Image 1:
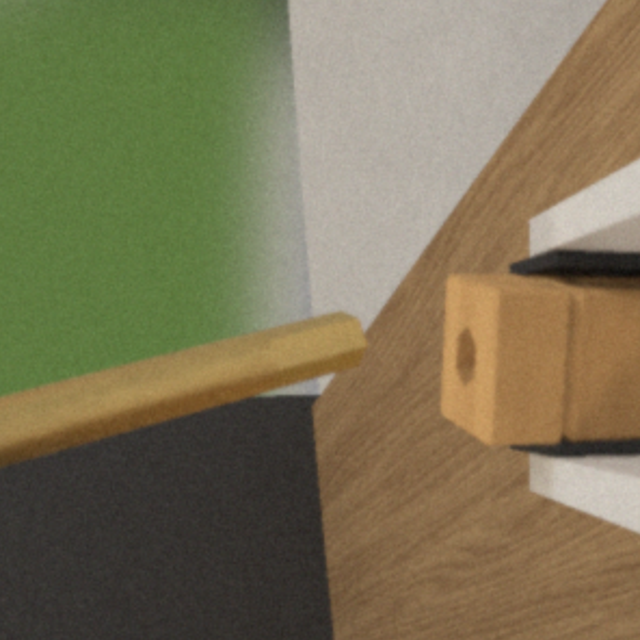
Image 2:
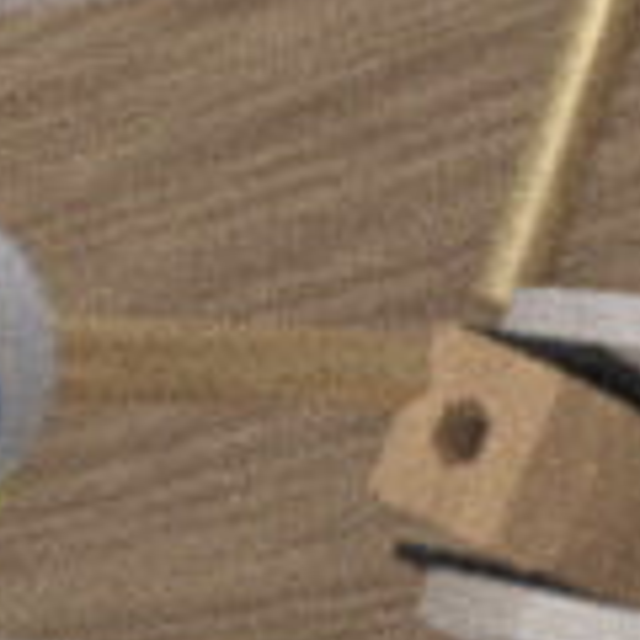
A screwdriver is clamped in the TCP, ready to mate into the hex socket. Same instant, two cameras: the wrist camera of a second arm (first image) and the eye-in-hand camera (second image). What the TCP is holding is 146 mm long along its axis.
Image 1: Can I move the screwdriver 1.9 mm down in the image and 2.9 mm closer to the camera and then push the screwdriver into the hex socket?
No. That move goes the wrong way. Tilt the screwdriver's back end 12.1° up in the image and 18.3° farther from the camera, pivoting on its tip. Roll it 21.2° clockwise, as seen from its back end. Move the screwdriver 1.9 mm down in the image and 2.9 mm farther from the camera. Then guide it straight in.
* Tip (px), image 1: (352, 337)
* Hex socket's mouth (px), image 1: (465, 356)
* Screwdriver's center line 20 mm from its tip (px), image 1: (161, 388)
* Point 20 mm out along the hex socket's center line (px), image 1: (265, 359)
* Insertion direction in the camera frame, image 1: [0.95, -0.02, 0.32]
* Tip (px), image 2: (405, 370)
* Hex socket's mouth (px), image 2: (460, 432)
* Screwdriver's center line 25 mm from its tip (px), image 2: (270, 366)
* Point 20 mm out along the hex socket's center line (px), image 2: (309, 360)
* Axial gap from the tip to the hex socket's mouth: 12.2 mm
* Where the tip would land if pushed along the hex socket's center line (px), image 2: (495, 415)
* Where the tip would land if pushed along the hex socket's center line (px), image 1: (475, 336)
